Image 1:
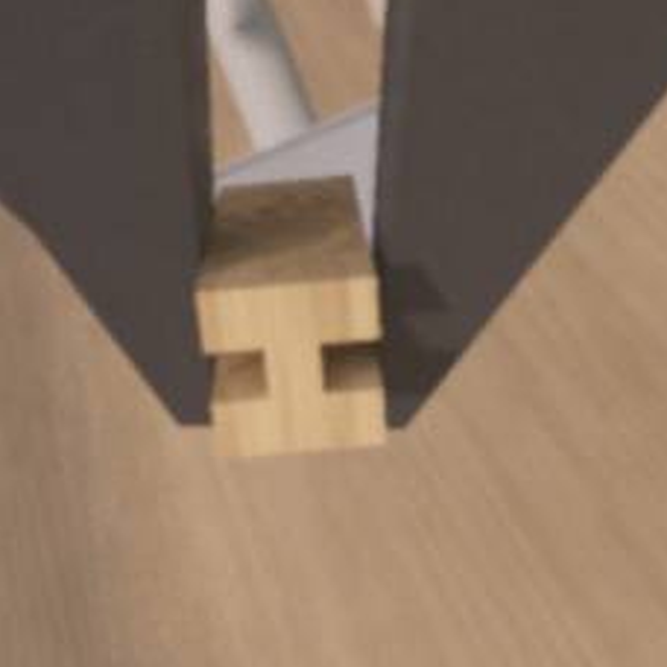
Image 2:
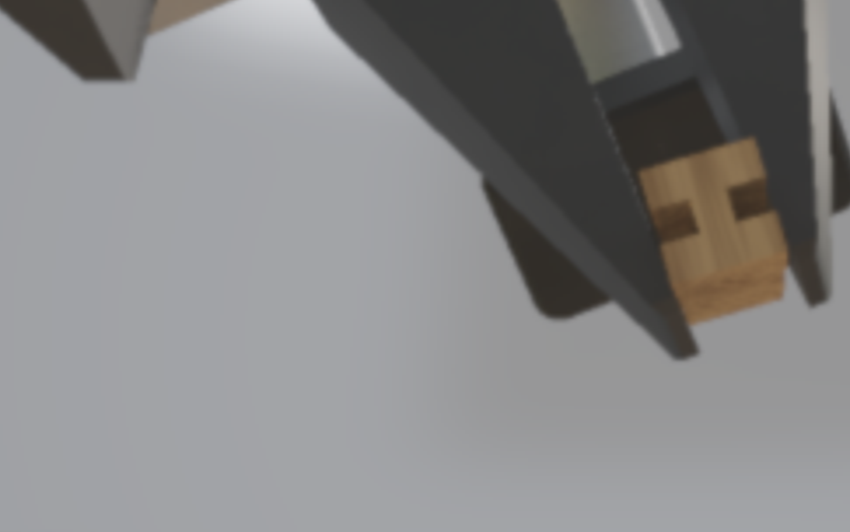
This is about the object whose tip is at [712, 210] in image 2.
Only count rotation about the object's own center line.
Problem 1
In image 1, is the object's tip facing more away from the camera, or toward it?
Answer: Away

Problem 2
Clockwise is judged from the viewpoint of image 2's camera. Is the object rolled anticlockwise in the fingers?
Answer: No

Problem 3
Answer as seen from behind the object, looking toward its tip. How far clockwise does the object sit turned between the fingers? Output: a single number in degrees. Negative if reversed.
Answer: -6
